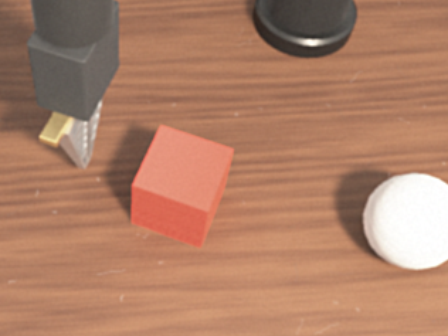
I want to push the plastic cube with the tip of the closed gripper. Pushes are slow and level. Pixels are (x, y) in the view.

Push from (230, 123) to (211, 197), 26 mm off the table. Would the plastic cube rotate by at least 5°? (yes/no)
yes
